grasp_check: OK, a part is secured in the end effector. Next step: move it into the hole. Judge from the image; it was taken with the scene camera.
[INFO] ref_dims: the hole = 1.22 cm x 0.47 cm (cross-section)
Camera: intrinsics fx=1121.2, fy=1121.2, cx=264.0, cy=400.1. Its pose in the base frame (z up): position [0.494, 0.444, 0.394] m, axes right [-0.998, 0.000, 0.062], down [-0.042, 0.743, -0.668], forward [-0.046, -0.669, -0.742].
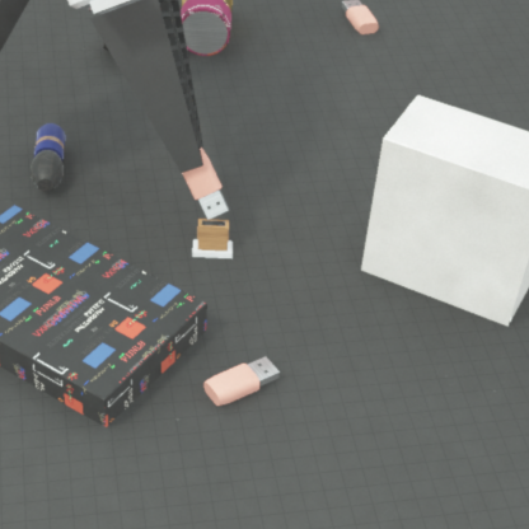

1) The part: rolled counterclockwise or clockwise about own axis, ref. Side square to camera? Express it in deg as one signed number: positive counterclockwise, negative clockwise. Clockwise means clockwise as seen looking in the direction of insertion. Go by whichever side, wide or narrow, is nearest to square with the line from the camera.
-11
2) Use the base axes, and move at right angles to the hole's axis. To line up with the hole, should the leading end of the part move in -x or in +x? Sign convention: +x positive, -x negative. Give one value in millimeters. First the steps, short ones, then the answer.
Move right ≈ -2.6 mm, along [-1.00, 0.00, 0.00]
Move away from the camera ≈ 1.3 mm, along [0.00, -0.98, -0.17]
x: -2.6 × -1.0 + 1.3 × 0.0 = 2.6 mm
So: 2.6
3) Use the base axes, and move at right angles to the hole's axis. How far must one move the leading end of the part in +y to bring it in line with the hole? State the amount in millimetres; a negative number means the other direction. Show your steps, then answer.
Move right ≈ -2.6 mm, along [-1.00, 0.00, 0.00]
Move away from the camera ≈ 1.3 mm, along [0.00, -0.98, -0.17]
y: -2.6 × 0.0 + 1.3 × -0.98 = -1.3 mm
So: -1.3
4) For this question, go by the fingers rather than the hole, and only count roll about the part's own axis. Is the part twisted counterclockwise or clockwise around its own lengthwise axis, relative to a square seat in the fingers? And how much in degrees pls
2° clockwise
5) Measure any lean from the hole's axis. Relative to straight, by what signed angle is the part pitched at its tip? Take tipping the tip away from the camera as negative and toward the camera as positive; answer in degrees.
+21°
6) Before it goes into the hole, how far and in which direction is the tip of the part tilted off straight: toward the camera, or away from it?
21° toward the camera
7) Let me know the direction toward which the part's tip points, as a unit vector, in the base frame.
[-0.47, 0.45, -0.76]
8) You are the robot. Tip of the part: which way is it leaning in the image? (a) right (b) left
a
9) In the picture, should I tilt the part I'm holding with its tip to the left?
Yes
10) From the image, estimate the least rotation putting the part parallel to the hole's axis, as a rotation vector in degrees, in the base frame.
[-19, -28, -5]
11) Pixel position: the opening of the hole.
[213, 223]
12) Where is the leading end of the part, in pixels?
[218, 214]
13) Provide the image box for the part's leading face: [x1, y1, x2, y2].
[208, 209, 229, 220]
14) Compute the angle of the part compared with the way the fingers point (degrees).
6
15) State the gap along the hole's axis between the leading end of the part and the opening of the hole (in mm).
6.0
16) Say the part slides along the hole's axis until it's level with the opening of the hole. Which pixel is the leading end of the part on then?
[218, 224]
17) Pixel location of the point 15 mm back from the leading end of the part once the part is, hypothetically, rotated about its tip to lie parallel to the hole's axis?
[219, 188]
